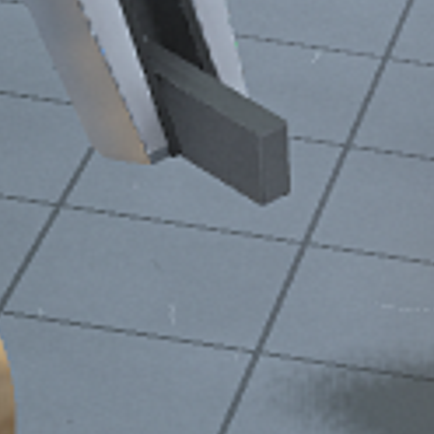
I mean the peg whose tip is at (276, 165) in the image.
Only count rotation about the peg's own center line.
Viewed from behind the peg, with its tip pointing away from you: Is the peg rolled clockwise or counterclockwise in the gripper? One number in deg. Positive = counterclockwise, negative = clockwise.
4.5
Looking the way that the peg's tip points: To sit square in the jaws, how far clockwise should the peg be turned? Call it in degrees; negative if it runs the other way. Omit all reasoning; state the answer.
4.5
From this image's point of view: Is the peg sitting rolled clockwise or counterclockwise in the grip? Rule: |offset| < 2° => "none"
clockwise
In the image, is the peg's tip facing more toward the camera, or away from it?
toward
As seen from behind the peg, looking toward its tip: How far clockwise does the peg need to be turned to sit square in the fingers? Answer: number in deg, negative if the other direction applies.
4.5
